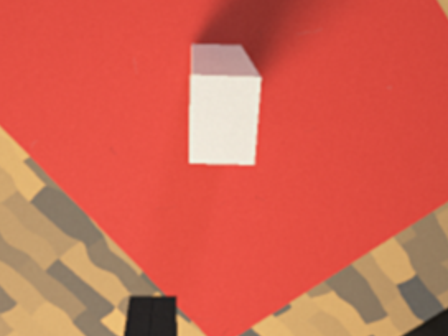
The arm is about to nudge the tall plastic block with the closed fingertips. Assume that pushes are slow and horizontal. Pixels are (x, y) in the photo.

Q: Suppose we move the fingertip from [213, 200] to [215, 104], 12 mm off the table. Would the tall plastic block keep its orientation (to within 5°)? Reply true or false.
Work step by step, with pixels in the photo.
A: In the photo, it goes mostly up.
The center of mass is at [218, 96]. Projected to the push's height, it's at [215, 82].
The push's line passes through the center of mass.
Pushing up, through the center of mass, slides it with almost no turn.
Answer: true
